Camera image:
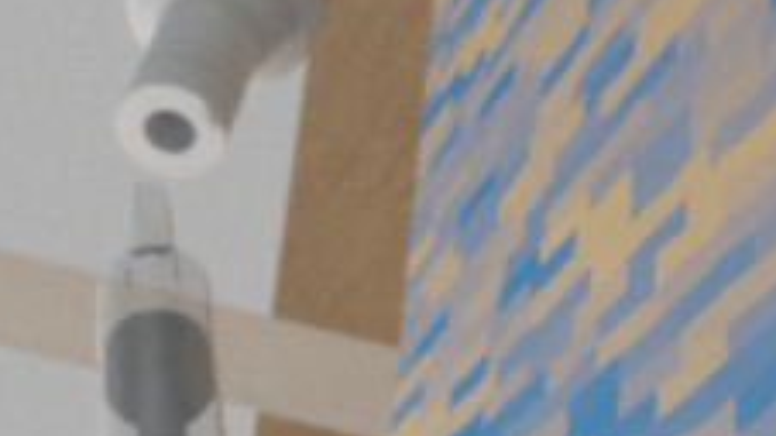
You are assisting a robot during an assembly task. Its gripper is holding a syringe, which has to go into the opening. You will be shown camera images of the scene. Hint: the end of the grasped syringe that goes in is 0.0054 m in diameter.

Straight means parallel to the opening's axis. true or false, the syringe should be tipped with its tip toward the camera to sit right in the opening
true
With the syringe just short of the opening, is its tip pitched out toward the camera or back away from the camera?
Back away from the camera
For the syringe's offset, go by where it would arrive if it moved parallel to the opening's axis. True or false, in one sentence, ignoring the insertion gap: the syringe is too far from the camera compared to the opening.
True, it is too far from the camera.
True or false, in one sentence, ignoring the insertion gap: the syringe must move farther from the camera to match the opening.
False, it must not move farther from the camera.
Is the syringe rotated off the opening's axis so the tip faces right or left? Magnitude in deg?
left, 13.4°
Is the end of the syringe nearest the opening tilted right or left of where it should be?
left
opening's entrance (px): [169, 132]
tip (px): [148, 196]
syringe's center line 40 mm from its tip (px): [161, 422]
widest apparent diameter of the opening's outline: 56 px
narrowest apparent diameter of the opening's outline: 42 px
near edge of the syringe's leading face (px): [154, 181]
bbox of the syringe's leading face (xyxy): [129, 180, 167, 213]
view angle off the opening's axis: 41.5°
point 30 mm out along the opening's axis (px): [93, 311]
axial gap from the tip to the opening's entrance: 8.3 mm
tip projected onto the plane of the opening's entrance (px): [167, 150]
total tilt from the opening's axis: 19.8°
